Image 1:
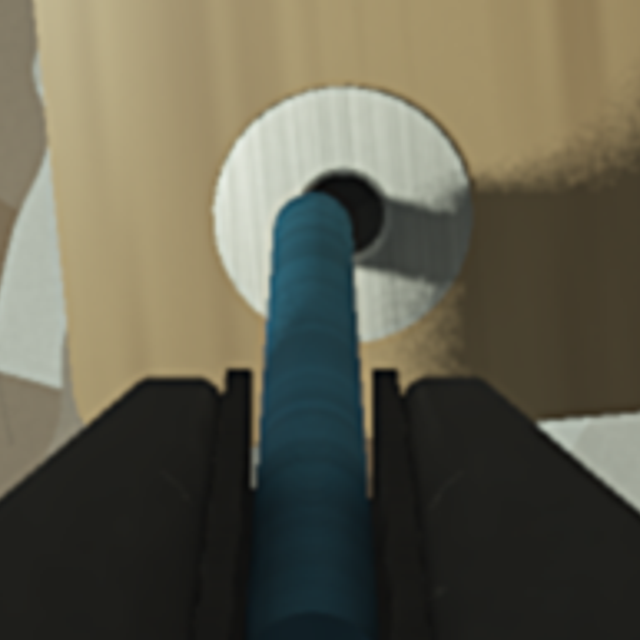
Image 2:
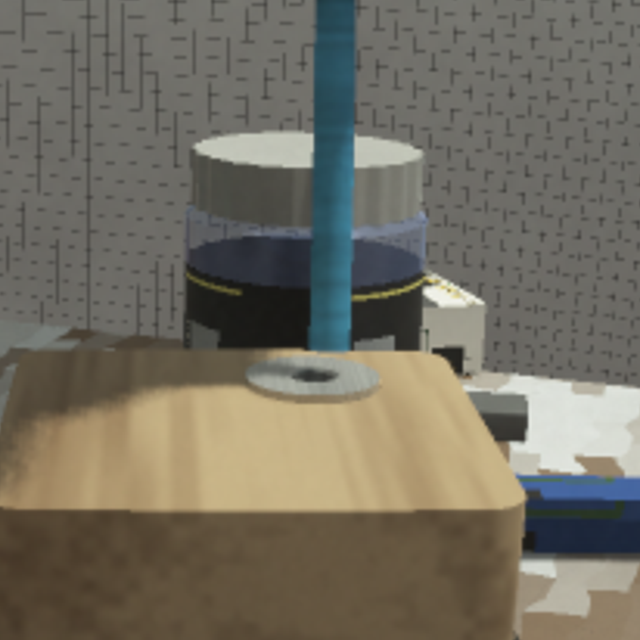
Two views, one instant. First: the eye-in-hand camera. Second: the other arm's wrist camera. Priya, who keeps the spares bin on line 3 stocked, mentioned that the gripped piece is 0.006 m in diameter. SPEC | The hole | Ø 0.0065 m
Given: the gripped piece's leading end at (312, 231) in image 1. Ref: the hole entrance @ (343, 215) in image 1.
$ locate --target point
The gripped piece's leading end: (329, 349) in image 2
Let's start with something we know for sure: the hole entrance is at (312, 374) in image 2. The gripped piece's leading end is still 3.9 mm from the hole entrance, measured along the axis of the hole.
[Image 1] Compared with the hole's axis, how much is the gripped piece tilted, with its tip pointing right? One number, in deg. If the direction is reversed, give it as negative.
-1
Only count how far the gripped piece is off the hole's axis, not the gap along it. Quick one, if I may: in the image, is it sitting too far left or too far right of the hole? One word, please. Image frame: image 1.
left
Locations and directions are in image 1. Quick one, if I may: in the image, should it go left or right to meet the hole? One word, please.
right
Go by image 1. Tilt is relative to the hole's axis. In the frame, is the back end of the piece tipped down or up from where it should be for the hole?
down
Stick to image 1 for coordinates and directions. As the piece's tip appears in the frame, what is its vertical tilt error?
Tip tilted up
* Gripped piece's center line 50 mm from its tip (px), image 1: (312, 486)
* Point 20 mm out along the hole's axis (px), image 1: (344, 266)
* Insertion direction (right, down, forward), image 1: [0.01, -0.05, 1.00]
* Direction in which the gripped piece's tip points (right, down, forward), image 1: [0.00, -0.14, 0.99]
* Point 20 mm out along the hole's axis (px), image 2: (316, 242)
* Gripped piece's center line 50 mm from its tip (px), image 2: (335, 8)
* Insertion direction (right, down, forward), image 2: [-0.01, 0.96, 0.27]
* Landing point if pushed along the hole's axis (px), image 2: (328, 374)
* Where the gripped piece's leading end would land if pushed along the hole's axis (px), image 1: (312, 222)
